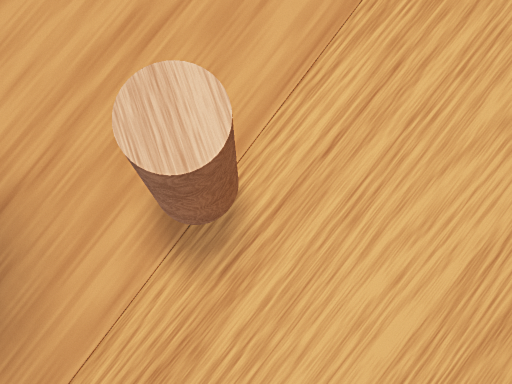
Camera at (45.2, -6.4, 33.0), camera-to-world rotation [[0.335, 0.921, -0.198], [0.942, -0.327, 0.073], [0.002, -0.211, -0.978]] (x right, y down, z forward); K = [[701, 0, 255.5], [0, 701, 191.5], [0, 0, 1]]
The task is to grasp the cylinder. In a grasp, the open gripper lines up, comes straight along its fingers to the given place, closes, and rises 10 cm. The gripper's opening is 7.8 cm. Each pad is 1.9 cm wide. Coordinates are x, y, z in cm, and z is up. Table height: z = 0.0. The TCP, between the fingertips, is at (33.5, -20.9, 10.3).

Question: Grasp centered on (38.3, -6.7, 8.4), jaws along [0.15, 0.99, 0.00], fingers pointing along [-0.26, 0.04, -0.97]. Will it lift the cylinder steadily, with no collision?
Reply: Yes
